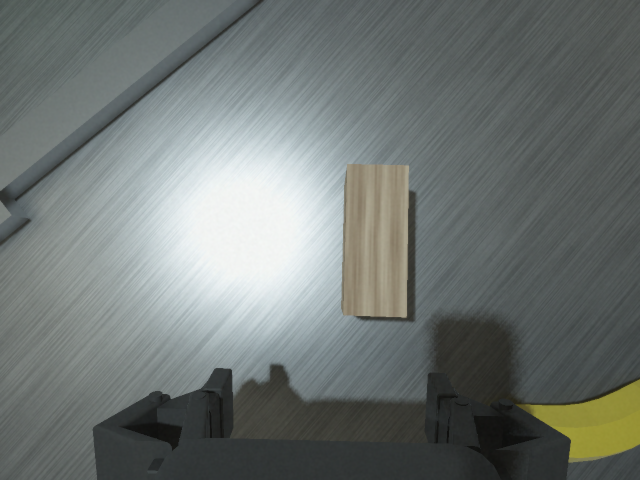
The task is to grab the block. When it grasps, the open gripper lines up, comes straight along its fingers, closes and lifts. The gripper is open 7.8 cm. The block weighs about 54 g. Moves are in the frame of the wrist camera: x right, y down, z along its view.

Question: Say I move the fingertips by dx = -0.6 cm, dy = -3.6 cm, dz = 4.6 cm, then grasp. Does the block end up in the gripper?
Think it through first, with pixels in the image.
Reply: Open fingertips: [238, 296] and [391, 299]
Their height above the table: 2.1 cm
Way in: a finger hits the block at [406, 316].
Answer: No

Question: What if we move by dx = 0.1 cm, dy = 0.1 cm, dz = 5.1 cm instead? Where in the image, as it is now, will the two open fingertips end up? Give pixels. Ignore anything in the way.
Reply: [254, 365] and [404, 368]

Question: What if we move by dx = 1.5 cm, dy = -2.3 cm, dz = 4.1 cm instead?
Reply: [280, 322] and [437, 325]

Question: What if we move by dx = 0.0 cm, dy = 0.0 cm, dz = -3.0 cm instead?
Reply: [215, 430] and [447, 435]

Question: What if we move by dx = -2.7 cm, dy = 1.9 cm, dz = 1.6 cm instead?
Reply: [178, 429] and [354, 433]

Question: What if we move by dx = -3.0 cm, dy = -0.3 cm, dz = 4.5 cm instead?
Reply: [191, 360] and [345, 363]

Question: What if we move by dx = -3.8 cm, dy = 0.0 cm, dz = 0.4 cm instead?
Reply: [144, 395] and [331, 399]
